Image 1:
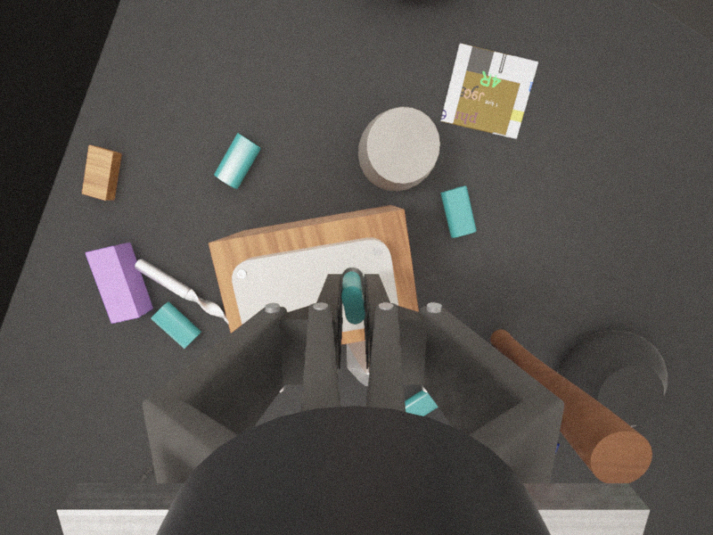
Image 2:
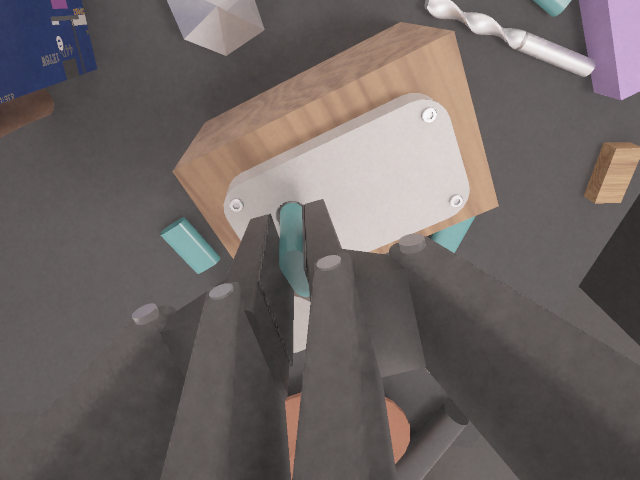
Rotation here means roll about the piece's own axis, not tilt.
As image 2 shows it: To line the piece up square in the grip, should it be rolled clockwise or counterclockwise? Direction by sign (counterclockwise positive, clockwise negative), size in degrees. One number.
-9.7
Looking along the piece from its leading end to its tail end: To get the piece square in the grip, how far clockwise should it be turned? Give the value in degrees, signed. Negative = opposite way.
-9.7
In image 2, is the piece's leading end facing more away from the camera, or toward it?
Away
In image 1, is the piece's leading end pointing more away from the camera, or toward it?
Away
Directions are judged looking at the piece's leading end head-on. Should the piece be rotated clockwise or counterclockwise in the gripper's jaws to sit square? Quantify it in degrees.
Counterclockwise, 9.7°
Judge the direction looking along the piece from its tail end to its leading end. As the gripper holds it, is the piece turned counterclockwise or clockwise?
Counterclockwise
